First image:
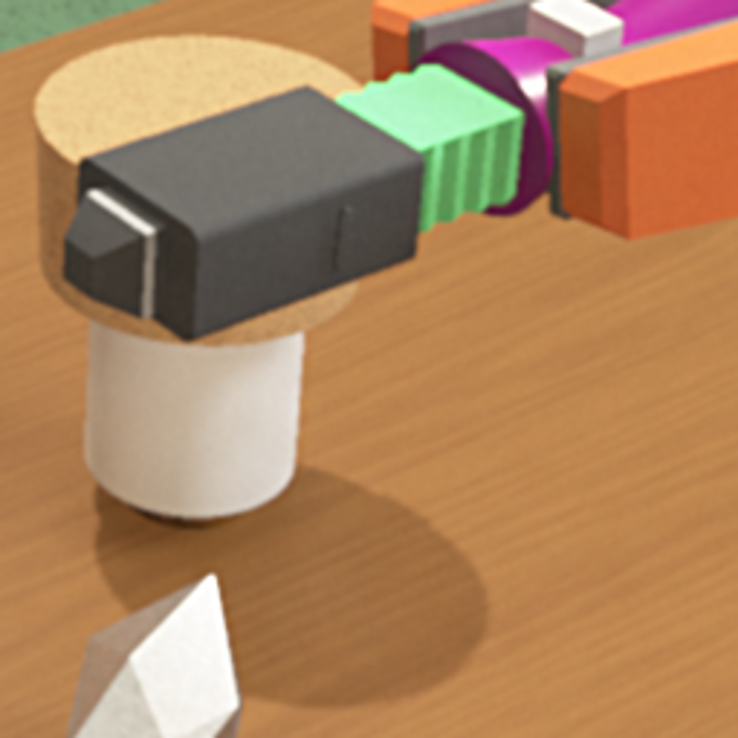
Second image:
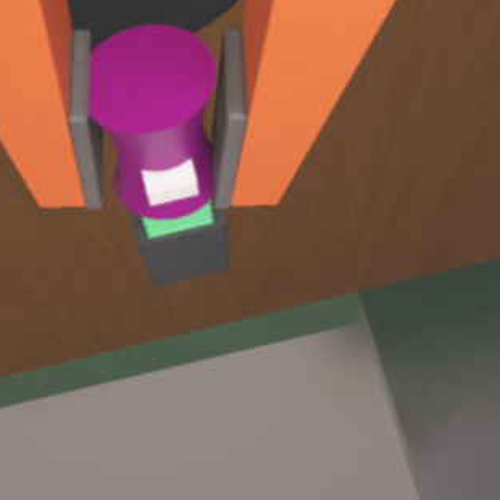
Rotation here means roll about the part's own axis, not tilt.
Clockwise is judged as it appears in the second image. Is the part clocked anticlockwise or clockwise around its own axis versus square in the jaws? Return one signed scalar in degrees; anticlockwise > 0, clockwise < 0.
12
